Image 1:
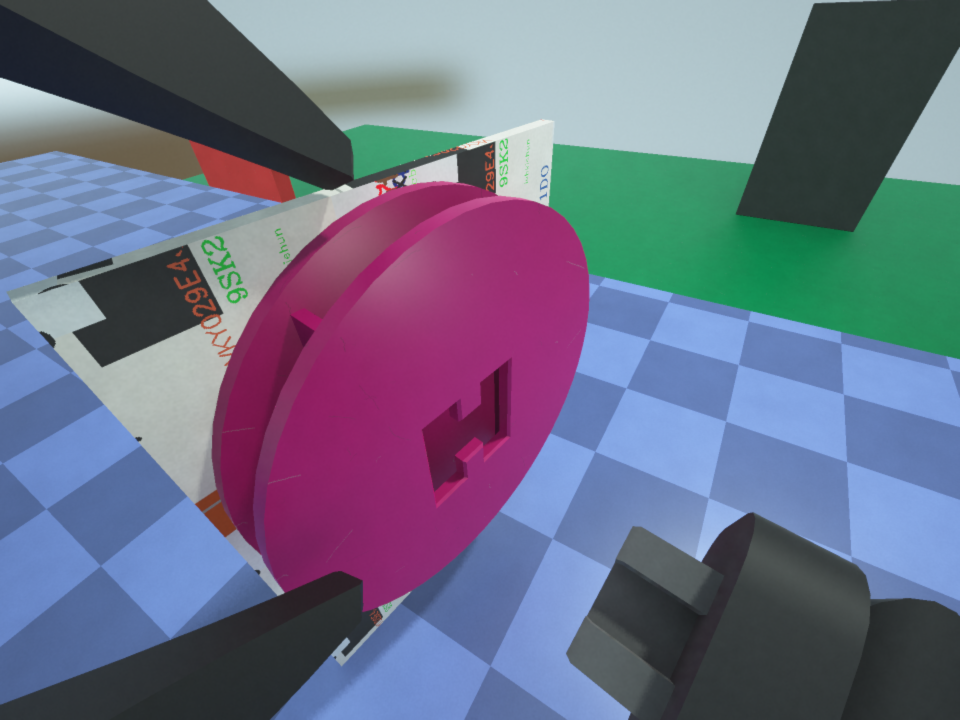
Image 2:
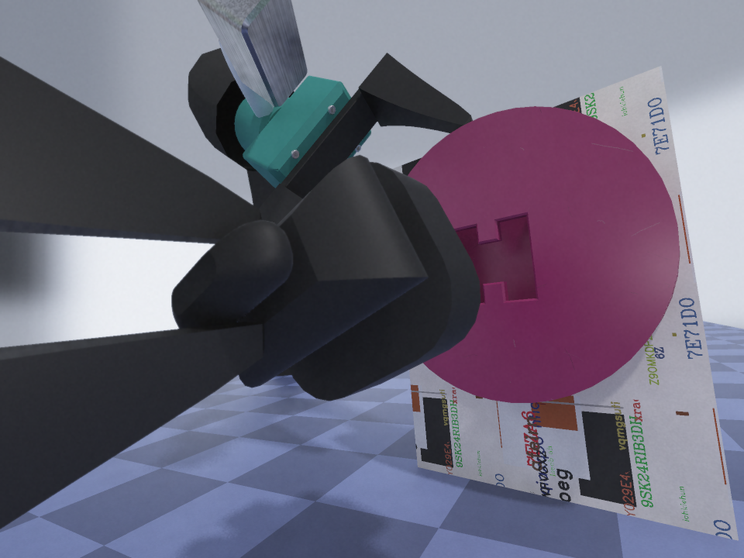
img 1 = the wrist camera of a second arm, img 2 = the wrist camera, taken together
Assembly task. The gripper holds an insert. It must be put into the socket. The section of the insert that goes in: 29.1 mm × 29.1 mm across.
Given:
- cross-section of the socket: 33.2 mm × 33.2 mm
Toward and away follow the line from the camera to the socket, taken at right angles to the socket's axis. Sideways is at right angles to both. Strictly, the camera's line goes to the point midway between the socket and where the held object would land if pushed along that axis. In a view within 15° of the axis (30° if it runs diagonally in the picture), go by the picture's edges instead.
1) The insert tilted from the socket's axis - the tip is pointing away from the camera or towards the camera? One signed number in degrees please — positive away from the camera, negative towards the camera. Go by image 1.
-2

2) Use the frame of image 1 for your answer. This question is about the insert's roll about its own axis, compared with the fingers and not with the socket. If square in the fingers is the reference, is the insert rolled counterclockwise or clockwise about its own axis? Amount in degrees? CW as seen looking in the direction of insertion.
29° counterclockwise

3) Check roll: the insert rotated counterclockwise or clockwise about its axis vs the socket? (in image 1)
counterclockwise

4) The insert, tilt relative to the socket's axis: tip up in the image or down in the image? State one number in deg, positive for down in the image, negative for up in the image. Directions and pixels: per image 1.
+2

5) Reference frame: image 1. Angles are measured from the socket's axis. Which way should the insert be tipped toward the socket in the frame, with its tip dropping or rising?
rising
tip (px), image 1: (601, 589)
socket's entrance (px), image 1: (473, 434)
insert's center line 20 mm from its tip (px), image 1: (691, 652)
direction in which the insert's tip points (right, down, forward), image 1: [-0.79, -0.40, 0.47]
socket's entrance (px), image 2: (489, 262)
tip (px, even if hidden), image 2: (406, 284)
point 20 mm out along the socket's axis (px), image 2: (468, 259)
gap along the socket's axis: 48 mm
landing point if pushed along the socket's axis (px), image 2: (469, 286)
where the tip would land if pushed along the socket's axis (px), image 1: (450, 475)

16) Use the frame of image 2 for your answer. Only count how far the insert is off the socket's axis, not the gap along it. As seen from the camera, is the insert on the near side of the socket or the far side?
far

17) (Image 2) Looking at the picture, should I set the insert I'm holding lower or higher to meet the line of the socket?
higher

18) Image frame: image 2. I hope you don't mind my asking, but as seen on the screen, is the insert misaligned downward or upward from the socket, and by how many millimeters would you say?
Downward, 11 mm

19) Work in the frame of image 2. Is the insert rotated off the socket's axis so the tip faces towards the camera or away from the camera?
away
